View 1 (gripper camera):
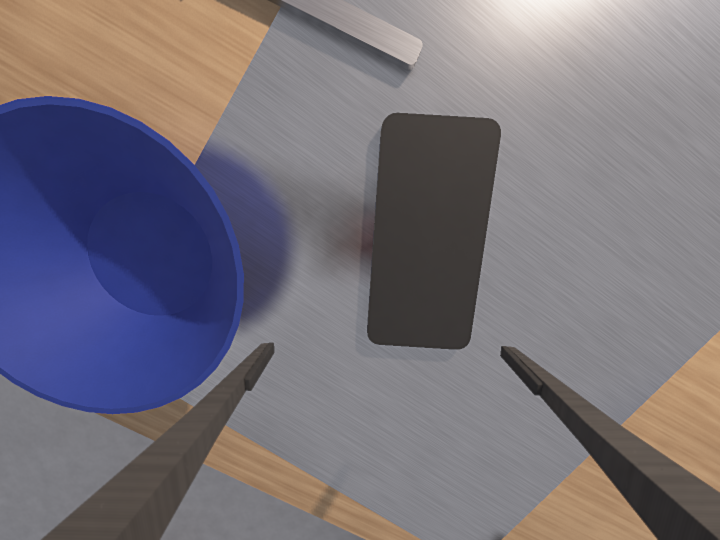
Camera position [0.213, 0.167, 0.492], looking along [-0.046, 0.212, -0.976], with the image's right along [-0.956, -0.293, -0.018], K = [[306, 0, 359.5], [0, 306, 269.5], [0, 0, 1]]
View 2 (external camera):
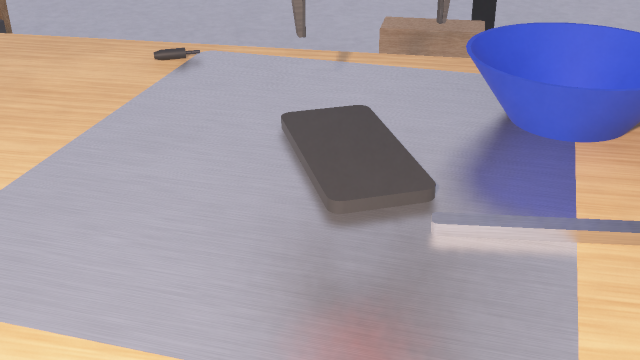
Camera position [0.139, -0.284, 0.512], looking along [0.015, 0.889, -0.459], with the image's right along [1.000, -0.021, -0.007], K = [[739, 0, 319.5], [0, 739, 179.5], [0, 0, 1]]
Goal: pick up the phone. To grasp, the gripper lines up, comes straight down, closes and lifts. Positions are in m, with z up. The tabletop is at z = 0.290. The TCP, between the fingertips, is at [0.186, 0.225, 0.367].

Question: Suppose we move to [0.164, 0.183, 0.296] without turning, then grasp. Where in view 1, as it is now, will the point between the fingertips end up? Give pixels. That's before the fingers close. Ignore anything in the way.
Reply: [431, 249]

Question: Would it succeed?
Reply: Yes.
